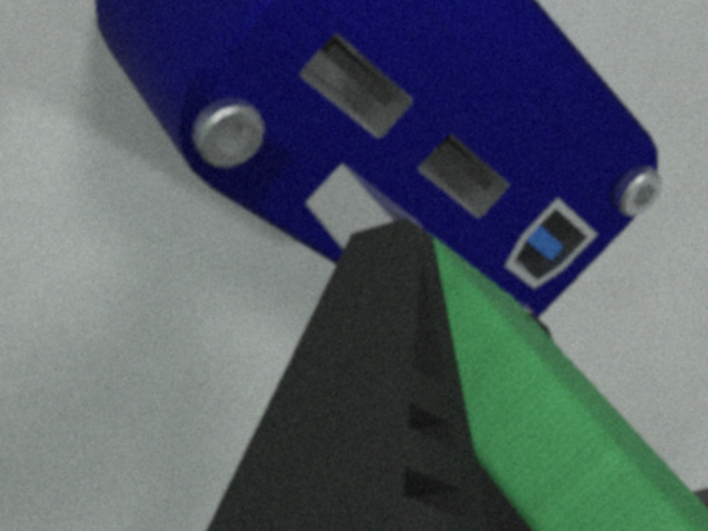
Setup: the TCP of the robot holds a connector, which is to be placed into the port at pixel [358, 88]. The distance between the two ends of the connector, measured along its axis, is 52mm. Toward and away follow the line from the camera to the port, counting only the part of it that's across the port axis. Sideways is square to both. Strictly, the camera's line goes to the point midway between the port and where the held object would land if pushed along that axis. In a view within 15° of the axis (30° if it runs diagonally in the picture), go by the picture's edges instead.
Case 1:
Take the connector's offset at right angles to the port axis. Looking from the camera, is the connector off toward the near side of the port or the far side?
Far side

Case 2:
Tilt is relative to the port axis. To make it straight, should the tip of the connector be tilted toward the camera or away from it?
The tip should be tilted 3° away from the camera.

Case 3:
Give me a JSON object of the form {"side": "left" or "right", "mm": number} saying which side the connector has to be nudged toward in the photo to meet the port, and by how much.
{"side": "right", "mm": 7}
